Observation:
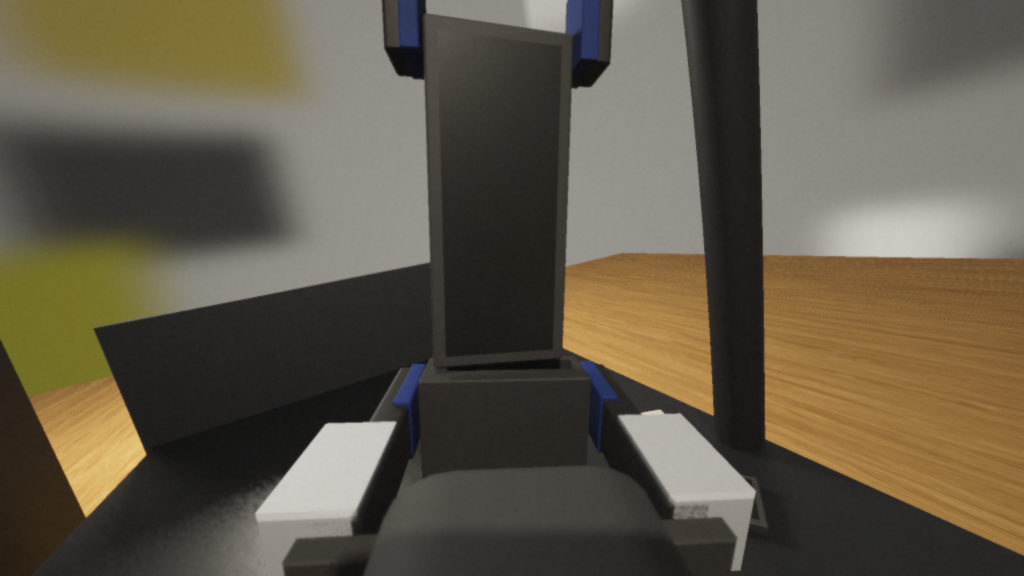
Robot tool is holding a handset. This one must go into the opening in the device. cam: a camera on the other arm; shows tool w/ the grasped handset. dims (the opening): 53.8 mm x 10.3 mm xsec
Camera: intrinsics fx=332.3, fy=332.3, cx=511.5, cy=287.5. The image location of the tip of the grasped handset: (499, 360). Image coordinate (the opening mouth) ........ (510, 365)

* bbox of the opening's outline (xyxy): [445, 359, 575, 371]
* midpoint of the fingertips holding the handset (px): (499, 70)
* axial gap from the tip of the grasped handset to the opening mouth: 3 mm
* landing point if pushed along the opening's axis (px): (499, 368)
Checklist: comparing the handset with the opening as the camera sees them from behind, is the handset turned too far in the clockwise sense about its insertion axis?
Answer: No
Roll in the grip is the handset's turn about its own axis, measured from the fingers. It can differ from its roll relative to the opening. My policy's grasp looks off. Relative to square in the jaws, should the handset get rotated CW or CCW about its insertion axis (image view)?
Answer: CW
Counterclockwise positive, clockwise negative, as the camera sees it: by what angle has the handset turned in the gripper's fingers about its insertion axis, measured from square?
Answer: 6°
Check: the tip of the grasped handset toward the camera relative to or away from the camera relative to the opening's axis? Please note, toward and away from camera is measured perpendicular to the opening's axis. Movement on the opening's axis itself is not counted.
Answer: toward
